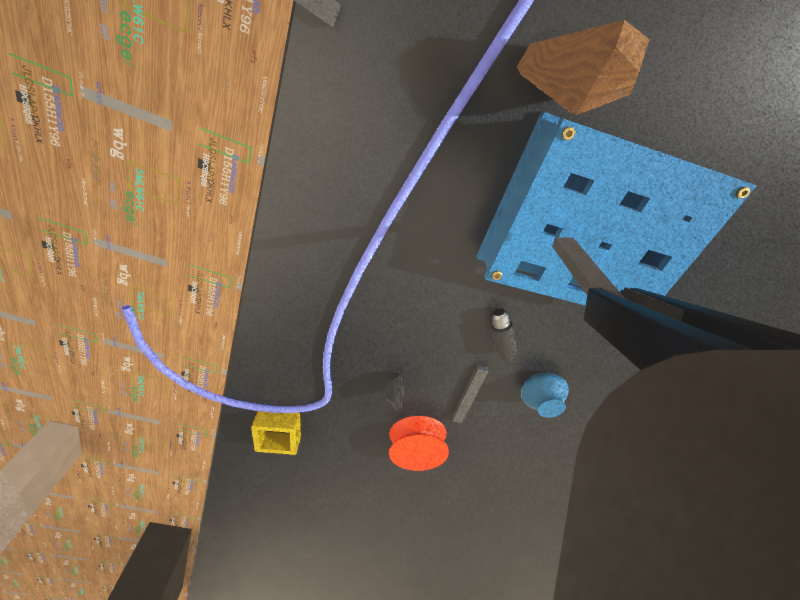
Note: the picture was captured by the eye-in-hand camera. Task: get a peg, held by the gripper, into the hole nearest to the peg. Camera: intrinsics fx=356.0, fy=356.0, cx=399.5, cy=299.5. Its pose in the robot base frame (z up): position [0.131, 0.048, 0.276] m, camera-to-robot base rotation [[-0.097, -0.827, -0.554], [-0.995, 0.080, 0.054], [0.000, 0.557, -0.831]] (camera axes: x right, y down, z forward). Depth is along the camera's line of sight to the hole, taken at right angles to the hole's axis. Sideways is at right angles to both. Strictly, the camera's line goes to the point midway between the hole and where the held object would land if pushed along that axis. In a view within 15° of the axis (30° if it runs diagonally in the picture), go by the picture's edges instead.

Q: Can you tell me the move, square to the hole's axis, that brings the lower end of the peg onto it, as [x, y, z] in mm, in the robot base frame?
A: [0.1, 0.0, 0.0]
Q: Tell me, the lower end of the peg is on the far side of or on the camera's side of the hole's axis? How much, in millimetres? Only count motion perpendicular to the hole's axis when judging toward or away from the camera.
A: 0.0 mm
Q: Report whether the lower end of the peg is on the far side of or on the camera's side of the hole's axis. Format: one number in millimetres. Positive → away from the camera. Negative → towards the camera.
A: 0.0
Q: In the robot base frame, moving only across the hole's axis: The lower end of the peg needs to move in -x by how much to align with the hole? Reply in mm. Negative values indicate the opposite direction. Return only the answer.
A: -0.1
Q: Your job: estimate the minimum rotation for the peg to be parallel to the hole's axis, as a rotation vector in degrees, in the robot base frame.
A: [0, 3, 0]
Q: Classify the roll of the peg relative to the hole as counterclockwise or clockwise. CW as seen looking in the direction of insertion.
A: counterclockwise
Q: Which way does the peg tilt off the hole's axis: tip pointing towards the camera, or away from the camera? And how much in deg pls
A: towards, 2°
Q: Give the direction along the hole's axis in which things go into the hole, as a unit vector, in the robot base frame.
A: [0.00, 0.00, -1.00]
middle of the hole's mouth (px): [552, 230]
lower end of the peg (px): [562, 241]
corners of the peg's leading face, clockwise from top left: [554, 237], [572, 237], [569, 246], [551, 246]
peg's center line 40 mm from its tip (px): [591, 279]
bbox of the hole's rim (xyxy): [542, 223, 563, 237]
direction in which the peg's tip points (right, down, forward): [0.00, -0.60, 0.80]
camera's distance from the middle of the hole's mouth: 24.4 cm
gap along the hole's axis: 15.9 mm
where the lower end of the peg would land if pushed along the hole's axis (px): [552, 231]
